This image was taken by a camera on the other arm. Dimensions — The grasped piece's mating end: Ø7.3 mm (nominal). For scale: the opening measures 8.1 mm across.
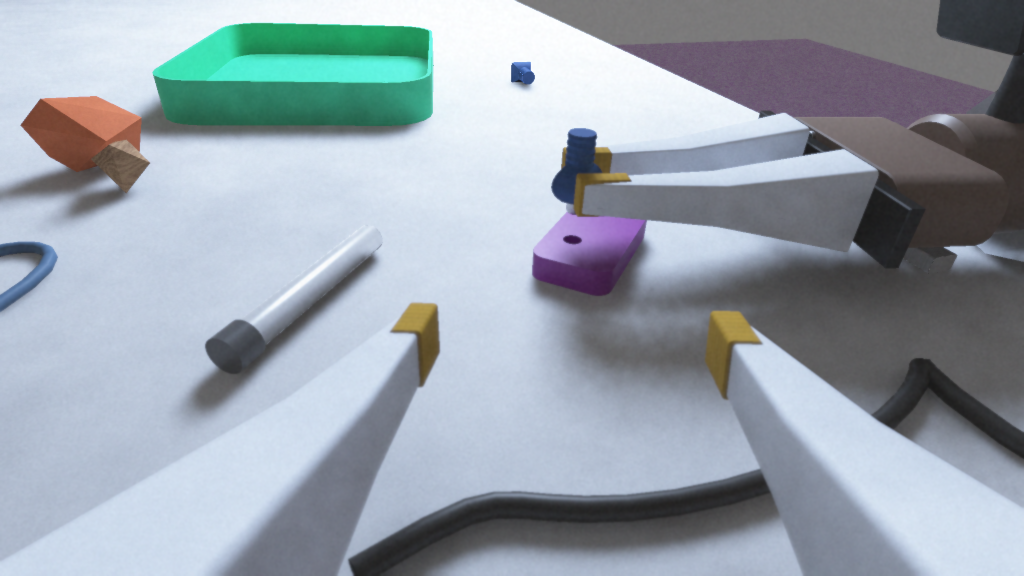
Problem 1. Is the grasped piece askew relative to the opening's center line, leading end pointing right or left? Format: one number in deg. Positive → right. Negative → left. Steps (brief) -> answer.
Leading end at [574, 211]
30 mm back along its center line: [581, 139]
If it were straight, that would be at [582, 140]
The difference has a component of 0.1 px left
At about 2.65 px/mm, that's 0.1 / 2.65 = 0.0 mm
Its top leans asin(0.0 / 30) = 0° that way
Answer: 0

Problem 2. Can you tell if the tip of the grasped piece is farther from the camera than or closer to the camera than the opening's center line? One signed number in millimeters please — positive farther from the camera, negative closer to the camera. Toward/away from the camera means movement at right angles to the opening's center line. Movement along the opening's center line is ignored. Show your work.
Leading end at [574, 211], opening at [572, 239]
Gap along the axis ≈ 14.2 mm
Pushed straight in, it lands at [571, 242]
Its miss has a component of 2.8 px closer to the camera
Scale that way ≈ 1.14 px/mm
Offset = 2.8 / 1.14 = 2.5 mm
Answer: -2.5

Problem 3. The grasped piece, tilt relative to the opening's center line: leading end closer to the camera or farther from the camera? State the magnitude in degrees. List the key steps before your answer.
If it were straight, the grasped piece would be seen about 64° from end-on
It's seen about 65° from end-on
Its top leans 65 - 64 = 1° farther from the camera, so its leading end points closer to the camera
Answer: Closer, 1 degree

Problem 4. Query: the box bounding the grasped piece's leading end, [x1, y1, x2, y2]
[567, 208, 582, 215]

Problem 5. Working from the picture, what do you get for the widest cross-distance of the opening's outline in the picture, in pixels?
19 px

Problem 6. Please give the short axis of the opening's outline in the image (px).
9 px

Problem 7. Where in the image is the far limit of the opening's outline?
[572, 235]

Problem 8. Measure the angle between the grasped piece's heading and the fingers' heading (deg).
90 degrees

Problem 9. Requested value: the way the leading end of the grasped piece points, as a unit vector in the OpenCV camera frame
[-0.04, 0.84, 0.54]

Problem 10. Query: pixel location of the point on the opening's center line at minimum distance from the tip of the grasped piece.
[575, 209]
